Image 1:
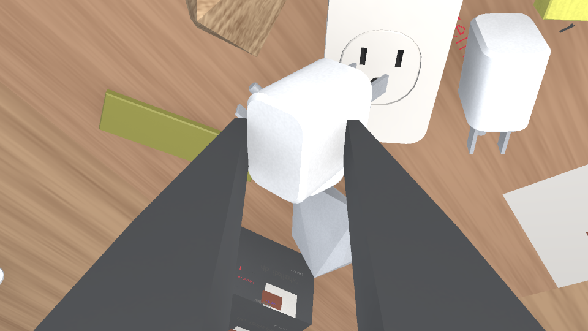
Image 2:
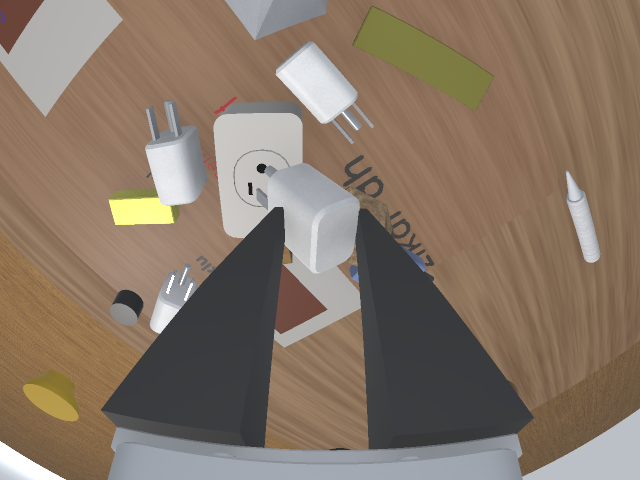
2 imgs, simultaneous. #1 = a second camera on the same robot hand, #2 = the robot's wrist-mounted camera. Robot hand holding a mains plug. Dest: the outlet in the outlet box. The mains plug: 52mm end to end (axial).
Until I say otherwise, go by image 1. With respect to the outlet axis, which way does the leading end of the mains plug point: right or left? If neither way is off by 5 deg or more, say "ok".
right
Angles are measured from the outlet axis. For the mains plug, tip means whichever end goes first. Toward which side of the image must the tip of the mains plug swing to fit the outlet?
Left
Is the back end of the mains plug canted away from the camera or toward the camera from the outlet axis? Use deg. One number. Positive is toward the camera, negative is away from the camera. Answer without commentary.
15
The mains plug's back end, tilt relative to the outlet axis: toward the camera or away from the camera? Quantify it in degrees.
15 deg toward
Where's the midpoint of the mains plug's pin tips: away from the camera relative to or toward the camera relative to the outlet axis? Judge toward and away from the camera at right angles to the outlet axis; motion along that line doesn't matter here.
away
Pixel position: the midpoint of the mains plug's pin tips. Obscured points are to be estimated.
[367, 89]
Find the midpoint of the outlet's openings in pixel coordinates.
[379, 69]
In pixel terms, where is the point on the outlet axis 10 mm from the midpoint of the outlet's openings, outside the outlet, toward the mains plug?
[380, 85]
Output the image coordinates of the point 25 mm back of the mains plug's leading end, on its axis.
[327, 116]
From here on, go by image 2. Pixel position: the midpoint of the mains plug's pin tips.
[268, 180]
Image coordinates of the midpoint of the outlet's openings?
[262, 179]
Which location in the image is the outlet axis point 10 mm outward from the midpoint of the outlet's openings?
[260, 187]
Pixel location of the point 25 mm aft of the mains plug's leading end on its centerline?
[298, 205]
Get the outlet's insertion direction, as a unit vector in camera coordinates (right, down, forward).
[-0.05, -0.54, 0.84]
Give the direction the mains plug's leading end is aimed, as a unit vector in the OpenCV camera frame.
[-0.60, -0.54, 0.60]
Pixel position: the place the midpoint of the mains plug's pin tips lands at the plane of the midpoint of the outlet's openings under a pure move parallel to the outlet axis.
[270, 173]
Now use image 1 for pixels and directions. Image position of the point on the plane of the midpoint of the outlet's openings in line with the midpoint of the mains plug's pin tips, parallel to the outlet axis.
[367, 76]
